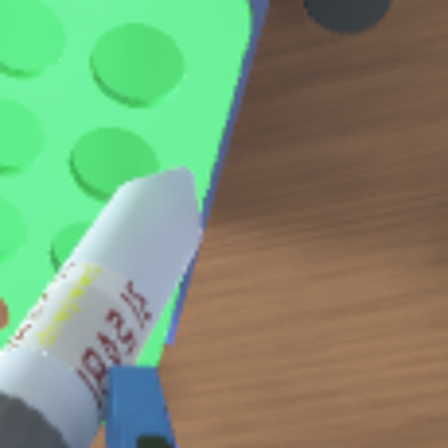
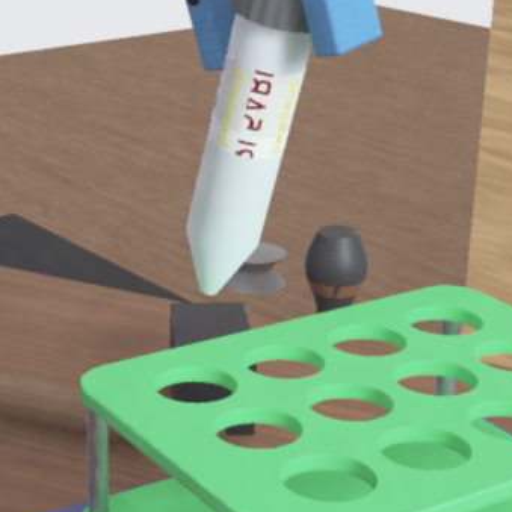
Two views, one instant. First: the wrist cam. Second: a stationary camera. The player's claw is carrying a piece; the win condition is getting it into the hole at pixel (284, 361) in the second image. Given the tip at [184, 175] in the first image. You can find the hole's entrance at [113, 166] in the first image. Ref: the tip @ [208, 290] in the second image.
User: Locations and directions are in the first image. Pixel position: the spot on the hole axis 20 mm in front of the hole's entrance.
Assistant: [99, 223]

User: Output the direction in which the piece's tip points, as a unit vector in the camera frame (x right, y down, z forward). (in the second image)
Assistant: [-0.18, 0.82, 0.54]

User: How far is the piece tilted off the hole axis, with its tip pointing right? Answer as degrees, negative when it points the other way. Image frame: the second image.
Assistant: -11

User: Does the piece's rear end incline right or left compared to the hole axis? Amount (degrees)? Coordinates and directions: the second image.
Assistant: 11° right

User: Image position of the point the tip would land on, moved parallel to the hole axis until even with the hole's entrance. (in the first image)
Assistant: [189, 131]

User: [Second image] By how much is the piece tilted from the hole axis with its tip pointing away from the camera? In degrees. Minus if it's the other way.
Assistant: 10

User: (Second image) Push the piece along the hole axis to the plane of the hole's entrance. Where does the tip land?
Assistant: [207, 352]

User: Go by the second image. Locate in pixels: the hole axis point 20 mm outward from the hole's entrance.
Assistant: [287, 282]

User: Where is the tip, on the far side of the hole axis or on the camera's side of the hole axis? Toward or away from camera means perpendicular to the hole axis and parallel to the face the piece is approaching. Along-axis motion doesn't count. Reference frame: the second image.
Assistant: far side

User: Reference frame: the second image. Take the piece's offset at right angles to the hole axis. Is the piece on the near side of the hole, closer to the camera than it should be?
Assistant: No

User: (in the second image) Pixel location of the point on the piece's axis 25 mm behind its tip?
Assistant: [231, 198]

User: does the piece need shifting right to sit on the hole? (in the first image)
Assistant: no

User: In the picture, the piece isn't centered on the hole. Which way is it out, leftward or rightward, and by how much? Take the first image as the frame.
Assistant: Rightward, 14.1 mm
